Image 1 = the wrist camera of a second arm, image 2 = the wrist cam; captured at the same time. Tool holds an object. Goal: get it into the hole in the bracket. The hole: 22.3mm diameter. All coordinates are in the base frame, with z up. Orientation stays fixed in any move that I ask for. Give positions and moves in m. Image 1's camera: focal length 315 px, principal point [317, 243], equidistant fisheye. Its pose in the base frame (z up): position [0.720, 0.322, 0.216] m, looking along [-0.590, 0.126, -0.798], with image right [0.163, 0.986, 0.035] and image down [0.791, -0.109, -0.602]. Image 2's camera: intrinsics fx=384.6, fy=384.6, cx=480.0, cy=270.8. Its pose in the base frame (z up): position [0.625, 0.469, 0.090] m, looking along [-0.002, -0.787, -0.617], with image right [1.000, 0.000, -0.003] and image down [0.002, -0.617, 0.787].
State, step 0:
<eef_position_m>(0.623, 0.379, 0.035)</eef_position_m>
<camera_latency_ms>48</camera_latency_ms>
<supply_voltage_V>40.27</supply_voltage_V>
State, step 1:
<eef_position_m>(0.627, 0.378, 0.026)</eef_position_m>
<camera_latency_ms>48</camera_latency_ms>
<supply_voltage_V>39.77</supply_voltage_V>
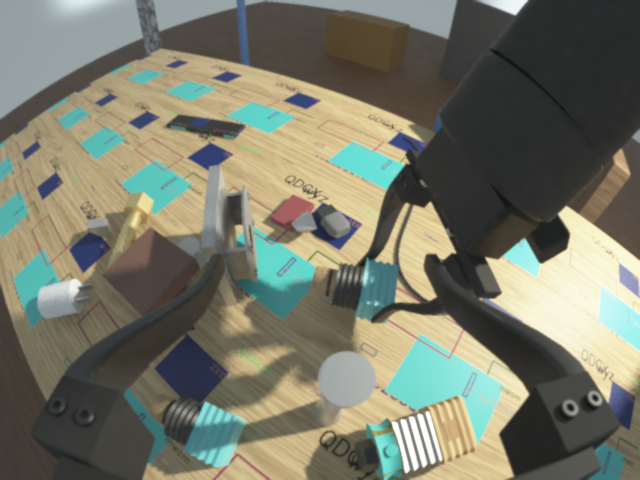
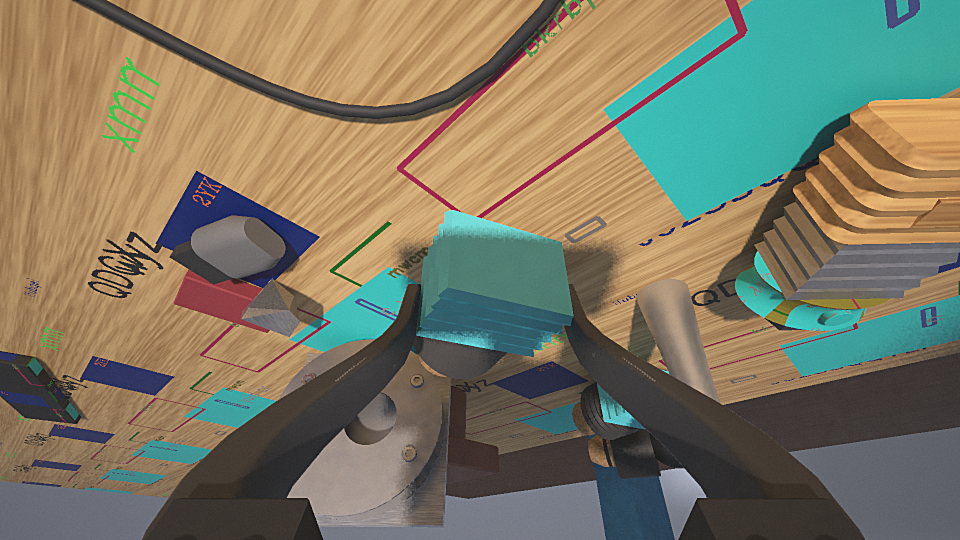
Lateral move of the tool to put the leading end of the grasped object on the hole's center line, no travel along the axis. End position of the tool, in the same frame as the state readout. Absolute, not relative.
(0.594, 0.378, 0.036)
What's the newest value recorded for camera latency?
48 ms
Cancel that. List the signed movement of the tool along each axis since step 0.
(0.004, -0.001, -0.009)
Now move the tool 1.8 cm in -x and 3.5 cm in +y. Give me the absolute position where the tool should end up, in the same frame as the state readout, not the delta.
(0.609, 0.413, 0.026)
